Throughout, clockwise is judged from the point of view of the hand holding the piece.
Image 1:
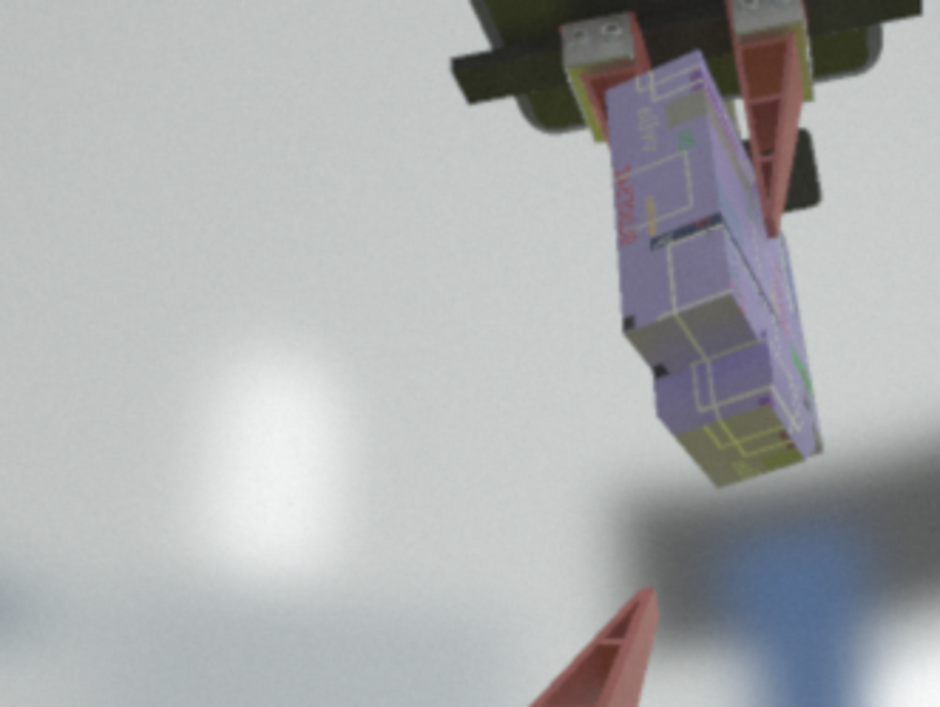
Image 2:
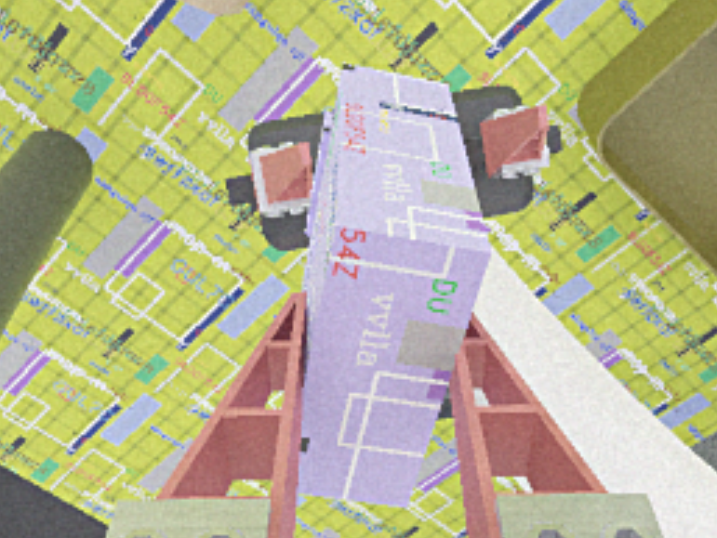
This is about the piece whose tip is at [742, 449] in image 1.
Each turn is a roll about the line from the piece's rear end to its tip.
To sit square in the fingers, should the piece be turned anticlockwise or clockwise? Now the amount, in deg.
anticlockwise, 12°
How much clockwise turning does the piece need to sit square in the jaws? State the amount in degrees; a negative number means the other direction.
-12
